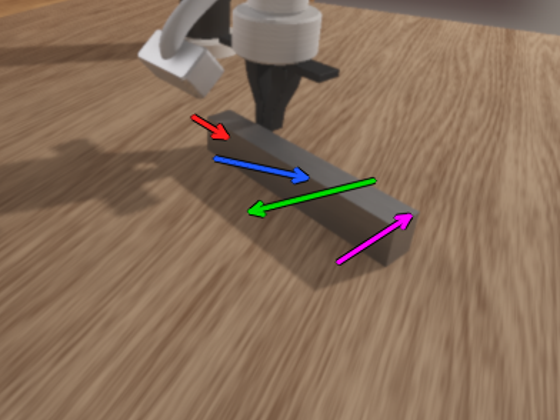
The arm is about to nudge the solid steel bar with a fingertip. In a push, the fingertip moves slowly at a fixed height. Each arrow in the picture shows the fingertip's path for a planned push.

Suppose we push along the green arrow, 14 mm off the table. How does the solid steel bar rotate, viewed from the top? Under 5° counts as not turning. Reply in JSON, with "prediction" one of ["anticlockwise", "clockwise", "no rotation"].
{"prediction": "clockwise"}
